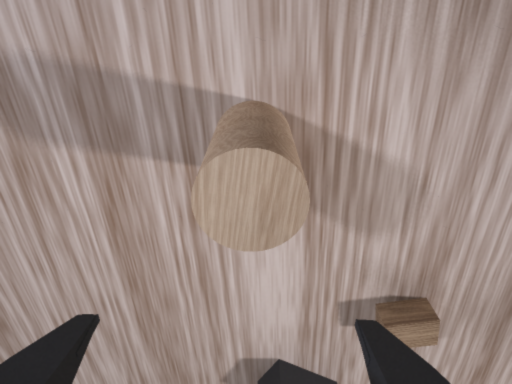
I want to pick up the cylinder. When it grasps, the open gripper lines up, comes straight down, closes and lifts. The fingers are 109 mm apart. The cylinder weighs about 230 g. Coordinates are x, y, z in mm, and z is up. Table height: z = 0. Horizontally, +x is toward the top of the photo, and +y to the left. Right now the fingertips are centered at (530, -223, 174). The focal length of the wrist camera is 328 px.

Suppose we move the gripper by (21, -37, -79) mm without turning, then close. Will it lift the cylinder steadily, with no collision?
No.

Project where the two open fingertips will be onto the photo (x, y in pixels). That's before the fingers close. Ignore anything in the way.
(208, 190) and (386, 194)
